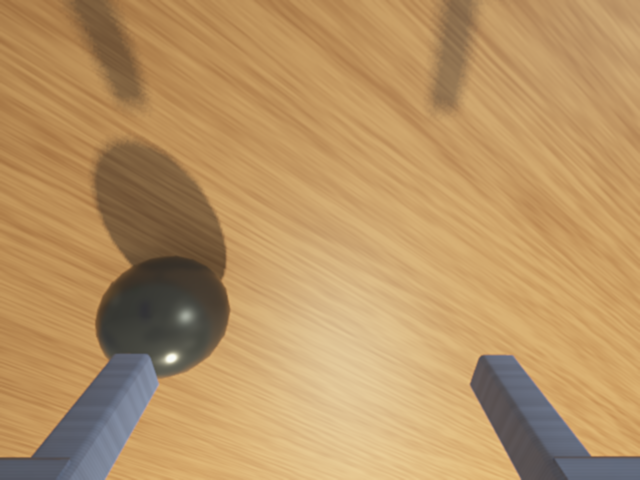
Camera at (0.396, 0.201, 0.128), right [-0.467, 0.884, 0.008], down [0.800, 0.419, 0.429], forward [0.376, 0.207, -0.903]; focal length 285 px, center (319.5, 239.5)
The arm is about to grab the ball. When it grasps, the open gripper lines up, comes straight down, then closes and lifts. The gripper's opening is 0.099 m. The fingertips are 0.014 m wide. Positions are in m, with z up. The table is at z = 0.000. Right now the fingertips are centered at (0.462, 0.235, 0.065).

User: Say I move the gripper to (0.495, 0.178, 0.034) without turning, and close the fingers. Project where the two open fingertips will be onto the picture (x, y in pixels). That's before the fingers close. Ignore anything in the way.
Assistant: (34, 311) and (276, 312)

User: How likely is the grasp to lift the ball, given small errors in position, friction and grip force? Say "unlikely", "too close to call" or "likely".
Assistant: too close to call
